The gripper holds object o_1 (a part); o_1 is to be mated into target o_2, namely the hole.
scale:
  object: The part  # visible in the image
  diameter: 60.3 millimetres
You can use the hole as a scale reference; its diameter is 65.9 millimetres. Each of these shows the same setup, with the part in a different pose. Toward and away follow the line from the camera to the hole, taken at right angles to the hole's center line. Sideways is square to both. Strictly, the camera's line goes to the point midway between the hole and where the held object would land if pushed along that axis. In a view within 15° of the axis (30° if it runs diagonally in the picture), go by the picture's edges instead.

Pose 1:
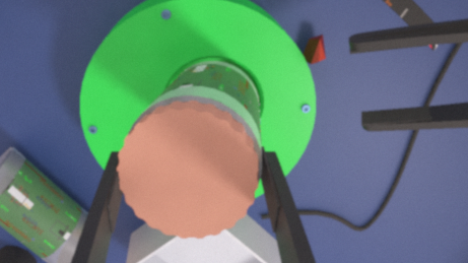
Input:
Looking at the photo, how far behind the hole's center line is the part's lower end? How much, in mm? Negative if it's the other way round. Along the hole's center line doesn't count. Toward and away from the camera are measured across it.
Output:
-2.4

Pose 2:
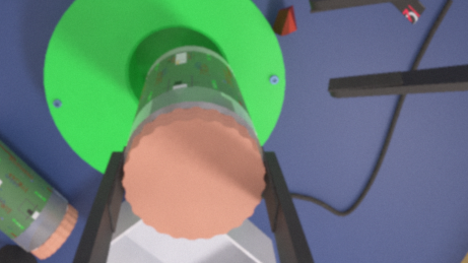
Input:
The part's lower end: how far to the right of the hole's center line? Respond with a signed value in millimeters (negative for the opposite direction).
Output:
9.5
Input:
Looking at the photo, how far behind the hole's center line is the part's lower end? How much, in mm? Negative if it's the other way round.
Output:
7.2

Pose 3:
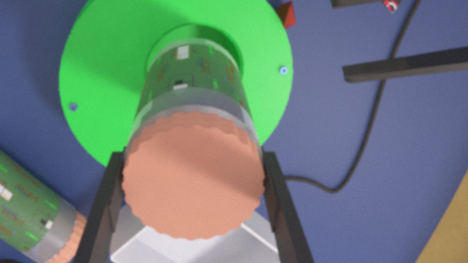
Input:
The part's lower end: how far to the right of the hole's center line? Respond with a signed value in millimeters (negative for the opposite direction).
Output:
-3.8

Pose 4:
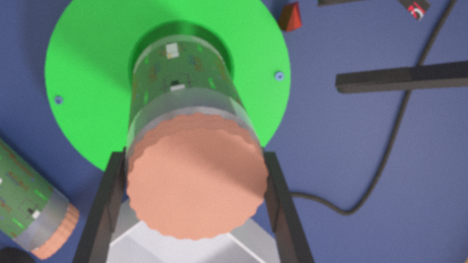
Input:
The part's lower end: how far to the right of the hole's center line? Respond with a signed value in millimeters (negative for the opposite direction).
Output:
-0.4
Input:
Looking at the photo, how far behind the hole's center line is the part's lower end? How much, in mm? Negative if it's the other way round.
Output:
3.3

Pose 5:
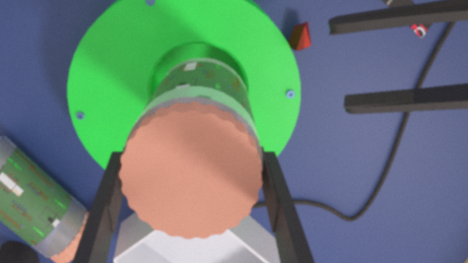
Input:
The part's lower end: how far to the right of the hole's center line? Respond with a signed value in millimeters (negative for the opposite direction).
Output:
2.5
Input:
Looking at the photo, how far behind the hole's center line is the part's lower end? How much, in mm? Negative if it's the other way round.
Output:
3.3

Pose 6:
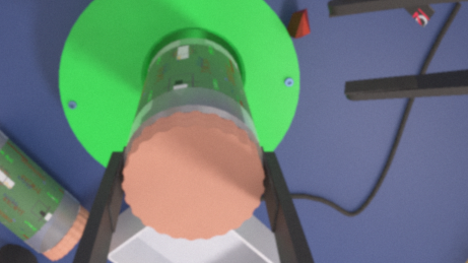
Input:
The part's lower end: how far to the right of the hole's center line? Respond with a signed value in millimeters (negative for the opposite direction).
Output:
0.0
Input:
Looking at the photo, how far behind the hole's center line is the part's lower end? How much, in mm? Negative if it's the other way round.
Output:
0.0

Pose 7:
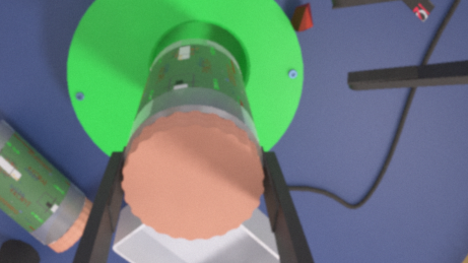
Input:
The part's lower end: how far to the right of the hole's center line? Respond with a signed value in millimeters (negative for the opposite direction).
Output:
-3.1
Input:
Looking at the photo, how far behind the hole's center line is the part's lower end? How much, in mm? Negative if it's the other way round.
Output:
3.4
